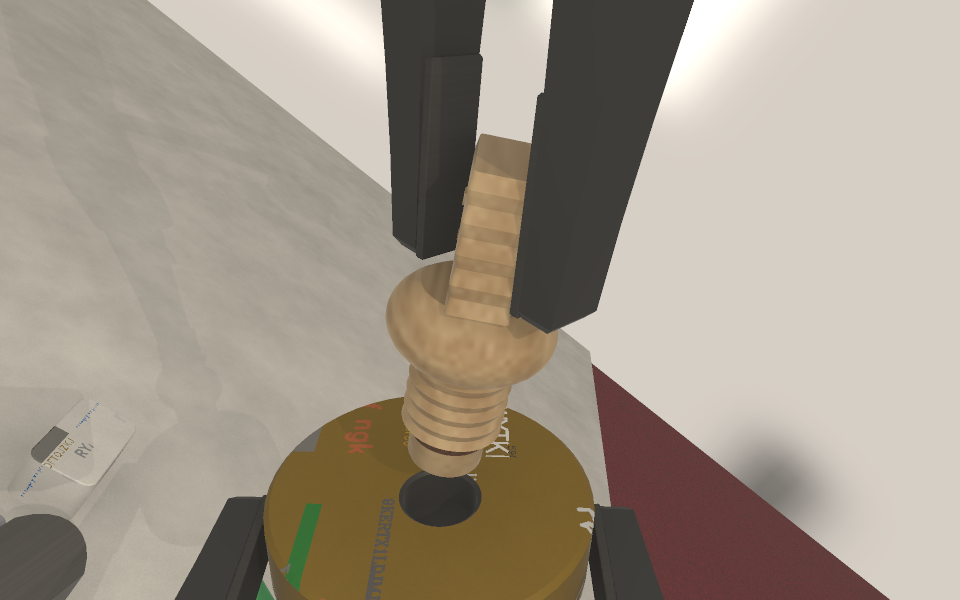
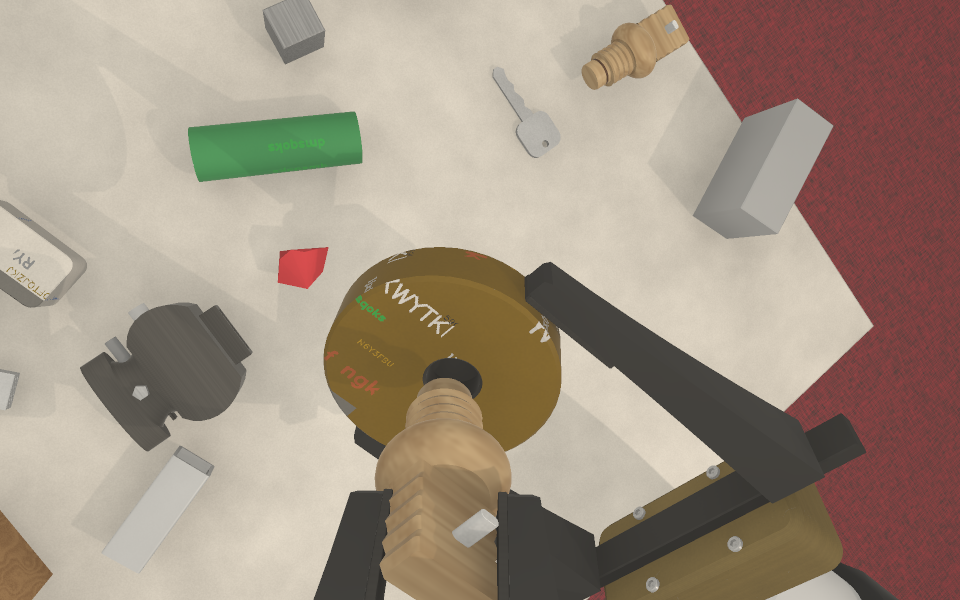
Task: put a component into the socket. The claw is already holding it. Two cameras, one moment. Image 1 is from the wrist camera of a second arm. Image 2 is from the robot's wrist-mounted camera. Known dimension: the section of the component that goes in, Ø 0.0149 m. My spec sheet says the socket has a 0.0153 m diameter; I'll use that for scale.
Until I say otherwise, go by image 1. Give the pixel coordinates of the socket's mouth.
(440, 495)
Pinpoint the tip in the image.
(444, 452)
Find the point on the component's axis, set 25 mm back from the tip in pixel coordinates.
(466, 348)
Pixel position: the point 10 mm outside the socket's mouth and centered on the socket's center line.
(440, 457)
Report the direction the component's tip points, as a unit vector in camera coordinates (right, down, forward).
[-0.19, 0.86, 0.47]
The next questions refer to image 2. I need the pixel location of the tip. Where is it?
(444, 399)
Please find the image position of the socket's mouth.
(452, 381)
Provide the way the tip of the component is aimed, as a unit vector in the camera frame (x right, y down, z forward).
[-0.04, -0.46, 0.89]
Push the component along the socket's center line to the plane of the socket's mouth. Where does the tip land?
(448, 376)
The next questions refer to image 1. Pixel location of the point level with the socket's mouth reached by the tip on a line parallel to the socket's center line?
(443, 489)
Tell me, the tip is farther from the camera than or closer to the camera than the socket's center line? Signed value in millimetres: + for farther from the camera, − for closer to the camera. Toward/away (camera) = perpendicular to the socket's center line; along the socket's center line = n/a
2
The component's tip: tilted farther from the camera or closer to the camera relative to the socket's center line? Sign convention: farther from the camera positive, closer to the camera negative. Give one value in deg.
1.0
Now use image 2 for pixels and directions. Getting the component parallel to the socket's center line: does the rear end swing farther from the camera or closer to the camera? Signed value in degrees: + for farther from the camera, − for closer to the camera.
7.2
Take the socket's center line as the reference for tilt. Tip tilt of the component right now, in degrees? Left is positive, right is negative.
+5.6°
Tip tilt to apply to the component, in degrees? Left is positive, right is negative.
-5.6°
